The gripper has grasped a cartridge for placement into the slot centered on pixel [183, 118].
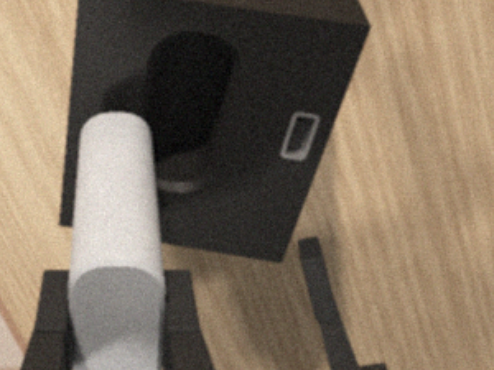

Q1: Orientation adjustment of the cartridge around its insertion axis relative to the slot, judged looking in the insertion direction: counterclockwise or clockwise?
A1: clockwise

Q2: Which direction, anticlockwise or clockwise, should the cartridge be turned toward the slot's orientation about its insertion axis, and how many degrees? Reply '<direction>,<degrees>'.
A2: clockwise,7.2

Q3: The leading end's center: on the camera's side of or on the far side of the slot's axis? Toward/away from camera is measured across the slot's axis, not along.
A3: Far side

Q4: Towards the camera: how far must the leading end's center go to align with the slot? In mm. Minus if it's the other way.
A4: 16

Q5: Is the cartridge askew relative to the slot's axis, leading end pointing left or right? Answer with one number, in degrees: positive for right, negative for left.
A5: -6.7

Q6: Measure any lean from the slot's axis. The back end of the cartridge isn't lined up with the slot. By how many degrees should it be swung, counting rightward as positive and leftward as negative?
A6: -6.7°

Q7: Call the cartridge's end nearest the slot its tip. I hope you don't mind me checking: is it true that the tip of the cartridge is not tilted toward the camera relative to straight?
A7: Yes

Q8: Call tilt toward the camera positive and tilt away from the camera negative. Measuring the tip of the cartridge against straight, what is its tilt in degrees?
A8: -2.5°

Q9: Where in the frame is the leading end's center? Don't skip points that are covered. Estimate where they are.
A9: (115, 182)

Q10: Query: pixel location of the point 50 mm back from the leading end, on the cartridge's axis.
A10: (116, 309)

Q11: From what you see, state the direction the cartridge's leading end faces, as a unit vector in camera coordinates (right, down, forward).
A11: [0.03, -0.58, 0.81]

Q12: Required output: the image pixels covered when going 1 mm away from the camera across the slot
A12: 3.2

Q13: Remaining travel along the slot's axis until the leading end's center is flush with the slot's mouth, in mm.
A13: 11 mm

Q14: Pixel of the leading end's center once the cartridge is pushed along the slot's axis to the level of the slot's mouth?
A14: (120, 160)

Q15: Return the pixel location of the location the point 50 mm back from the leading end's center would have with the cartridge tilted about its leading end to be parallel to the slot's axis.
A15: (89, 313)
